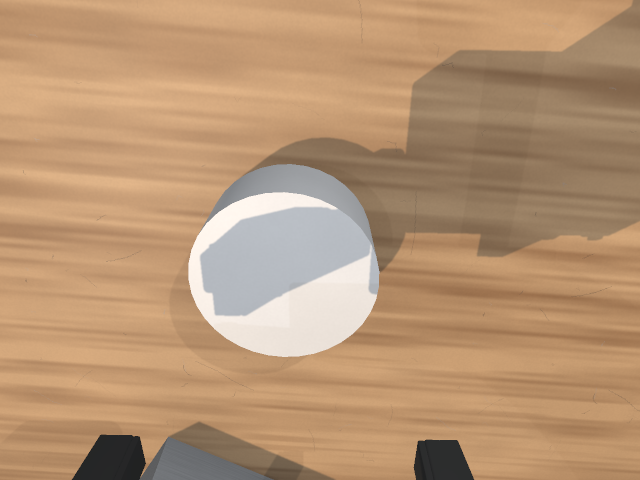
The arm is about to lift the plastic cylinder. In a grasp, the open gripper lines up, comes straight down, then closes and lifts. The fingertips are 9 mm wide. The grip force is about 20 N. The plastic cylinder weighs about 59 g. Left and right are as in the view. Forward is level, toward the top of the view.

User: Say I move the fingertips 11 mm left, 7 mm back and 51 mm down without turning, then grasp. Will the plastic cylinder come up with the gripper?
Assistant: No

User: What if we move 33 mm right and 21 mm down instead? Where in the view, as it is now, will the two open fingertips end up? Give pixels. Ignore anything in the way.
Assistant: (287, 384) and (518, 388)

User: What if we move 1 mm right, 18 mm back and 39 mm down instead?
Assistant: (196, 385) and (390, 388)

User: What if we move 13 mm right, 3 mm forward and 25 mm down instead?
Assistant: (220, 366) and (447, 369)
